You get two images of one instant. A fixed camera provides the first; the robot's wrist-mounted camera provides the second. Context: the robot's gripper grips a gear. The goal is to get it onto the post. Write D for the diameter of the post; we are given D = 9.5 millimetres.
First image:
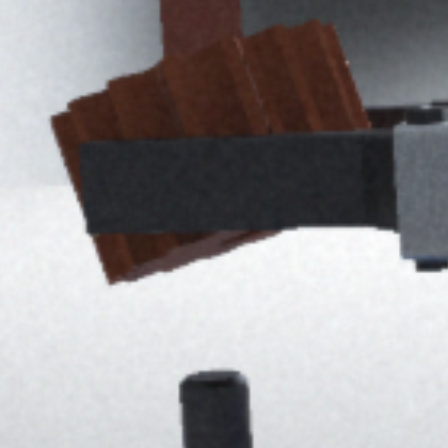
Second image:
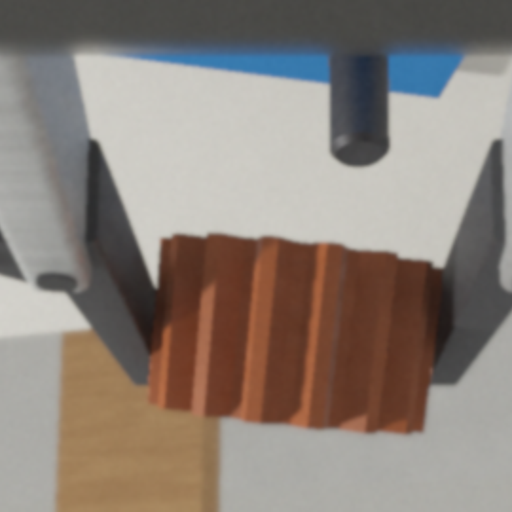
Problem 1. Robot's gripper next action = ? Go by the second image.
Swing the gear's rear end 6.8° right and 18.6° closer to the camera, pivoting on its leading end. Shift the gear 8.6 mm right and 4.3 mm farther from the camera. Then guide it straight on.
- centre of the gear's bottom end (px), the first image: (250, 233)
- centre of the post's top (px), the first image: (213, 375)
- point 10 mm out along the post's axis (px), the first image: (208, 302)
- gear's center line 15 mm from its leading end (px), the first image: (213, 133)
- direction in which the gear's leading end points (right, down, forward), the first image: [0.35, 0.94, -0.04]
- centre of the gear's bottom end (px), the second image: (302, 255)
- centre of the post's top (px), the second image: (359, 155)
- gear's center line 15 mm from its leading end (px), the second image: (292, 358)
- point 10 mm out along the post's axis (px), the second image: (360, 216)
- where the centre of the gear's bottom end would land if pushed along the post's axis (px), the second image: (302, 140)
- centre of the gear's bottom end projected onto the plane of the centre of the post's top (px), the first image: (258, 362)

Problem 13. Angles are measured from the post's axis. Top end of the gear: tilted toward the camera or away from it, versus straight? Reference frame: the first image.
Away

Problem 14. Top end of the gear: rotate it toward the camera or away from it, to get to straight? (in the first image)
Toward
